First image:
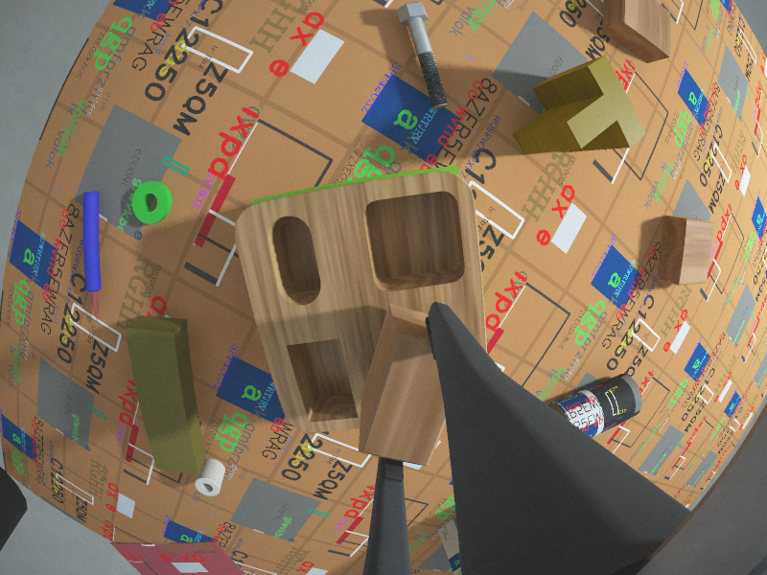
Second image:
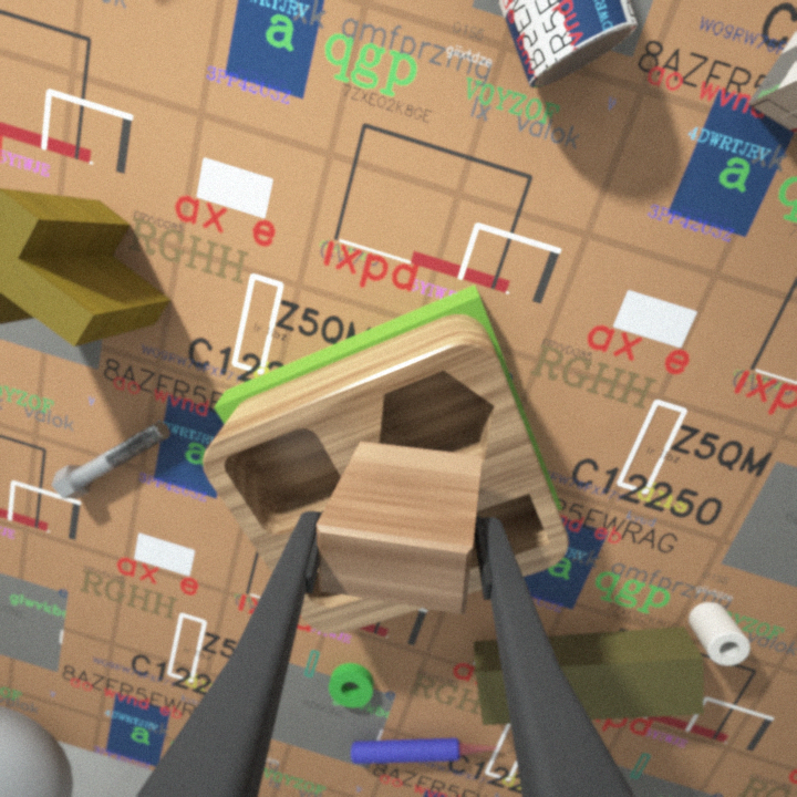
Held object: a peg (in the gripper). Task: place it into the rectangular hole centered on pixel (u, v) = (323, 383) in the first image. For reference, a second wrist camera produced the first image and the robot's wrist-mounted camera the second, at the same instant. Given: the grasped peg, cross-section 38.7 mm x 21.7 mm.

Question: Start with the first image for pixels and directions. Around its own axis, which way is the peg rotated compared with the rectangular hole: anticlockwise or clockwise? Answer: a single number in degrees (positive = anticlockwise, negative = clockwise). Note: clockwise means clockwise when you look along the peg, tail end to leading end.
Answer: -26

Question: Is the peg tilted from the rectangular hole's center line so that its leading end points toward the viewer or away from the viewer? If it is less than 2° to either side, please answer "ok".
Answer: Away

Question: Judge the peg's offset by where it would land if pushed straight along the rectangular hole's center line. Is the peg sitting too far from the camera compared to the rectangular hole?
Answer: No

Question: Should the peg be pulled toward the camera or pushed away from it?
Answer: pushed
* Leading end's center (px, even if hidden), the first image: (401, 356)
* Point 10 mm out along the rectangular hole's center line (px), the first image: (319, 396)
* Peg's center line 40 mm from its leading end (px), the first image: (412, 399)
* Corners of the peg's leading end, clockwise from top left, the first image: (391, 306), (438, 319), (410, 402), (365, 391)
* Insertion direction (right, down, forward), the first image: [-0.02, -0.28, 0.96]
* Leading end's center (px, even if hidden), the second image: (419, 476)
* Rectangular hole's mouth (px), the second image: (485, 537)
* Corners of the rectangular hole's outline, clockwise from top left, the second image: (421, 530), (529, 493), (550, 543), (445, 577)
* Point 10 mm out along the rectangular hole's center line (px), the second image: (489, 556)
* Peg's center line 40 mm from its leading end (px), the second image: (395, 558)
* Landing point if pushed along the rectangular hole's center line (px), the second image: (419, 468)
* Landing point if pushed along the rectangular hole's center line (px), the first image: (401, 351)
